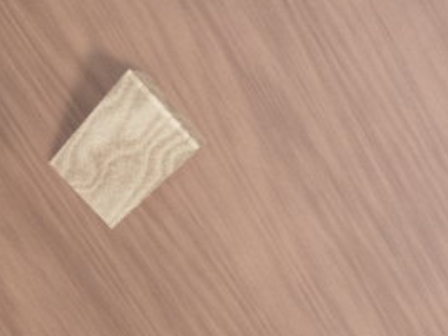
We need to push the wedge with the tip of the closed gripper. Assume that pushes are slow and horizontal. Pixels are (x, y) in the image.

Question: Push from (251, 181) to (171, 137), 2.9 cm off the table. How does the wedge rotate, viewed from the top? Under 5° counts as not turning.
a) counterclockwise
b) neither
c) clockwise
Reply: a

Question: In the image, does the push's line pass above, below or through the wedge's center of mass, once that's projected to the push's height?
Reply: Above it

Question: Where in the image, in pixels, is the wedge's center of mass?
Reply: (137, 141)
